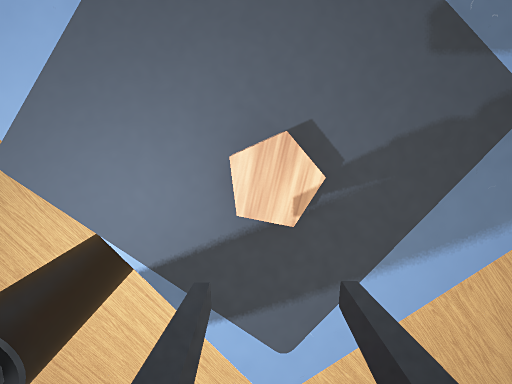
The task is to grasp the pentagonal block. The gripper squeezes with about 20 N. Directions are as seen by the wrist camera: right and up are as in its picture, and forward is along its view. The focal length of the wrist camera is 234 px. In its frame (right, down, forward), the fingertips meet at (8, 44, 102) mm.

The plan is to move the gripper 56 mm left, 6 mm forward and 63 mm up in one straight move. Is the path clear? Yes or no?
Yes

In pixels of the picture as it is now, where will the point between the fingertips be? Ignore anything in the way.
(153, 150)

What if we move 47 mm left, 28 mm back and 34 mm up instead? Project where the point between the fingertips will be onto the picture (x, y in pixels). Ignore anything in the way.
(134, 225)

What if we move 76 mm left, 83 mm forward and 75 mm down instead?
(170, 342)
